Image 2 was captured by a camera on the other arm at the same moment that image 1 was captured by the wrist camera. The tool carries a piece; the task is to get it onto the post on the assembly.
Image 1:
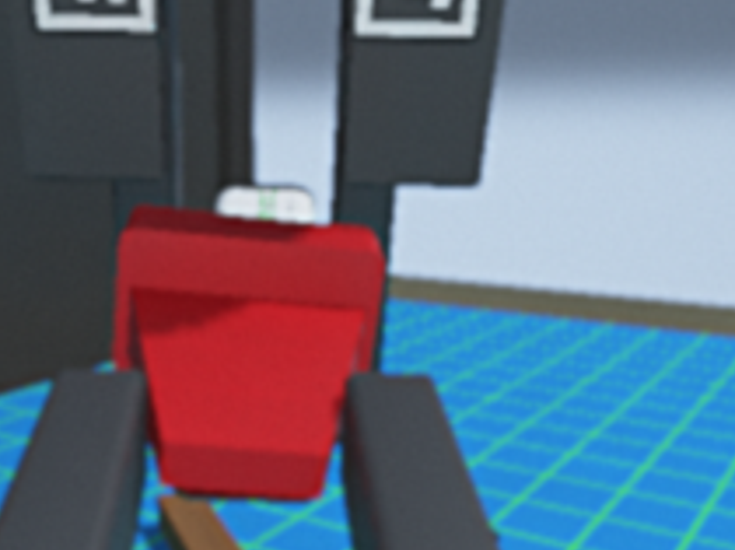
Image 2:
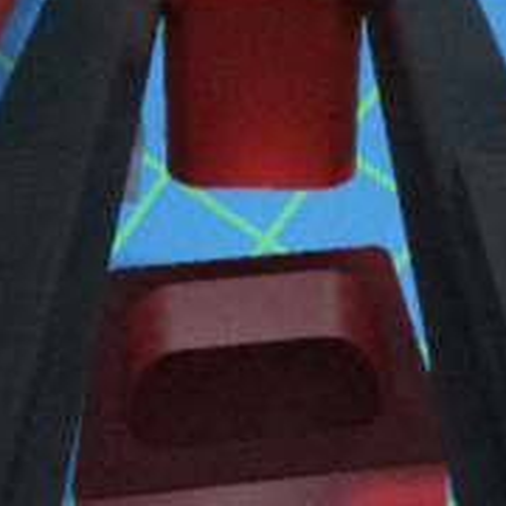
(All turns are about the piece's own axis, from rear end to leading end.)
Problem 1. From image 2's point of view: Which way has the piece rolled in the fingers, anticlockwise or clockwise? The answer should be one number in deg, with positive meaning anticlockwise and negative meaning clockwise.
5
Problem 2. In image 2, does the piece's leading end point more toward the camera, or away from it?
toward
